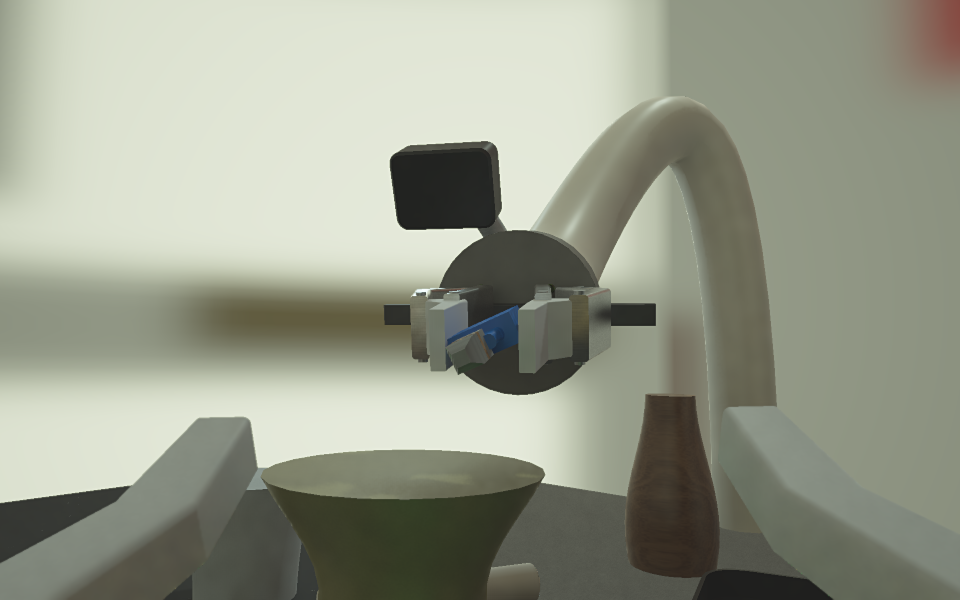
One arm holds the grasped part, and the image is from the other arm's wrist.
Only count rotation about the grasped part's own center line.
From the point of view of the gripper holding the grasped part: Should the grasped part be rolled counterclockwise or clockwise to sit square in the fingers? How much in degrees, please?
24° counterclockwise
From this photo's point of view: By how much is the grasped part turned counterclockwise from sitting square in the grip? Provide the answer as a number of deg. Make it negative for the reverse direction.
+24
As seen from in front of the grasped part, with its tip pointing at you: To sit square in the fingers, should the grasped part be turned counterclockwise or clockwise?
Clockwise
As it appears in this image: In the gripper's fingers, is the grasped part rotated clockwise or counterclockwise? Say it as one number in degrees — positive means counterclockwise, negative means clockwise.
+24
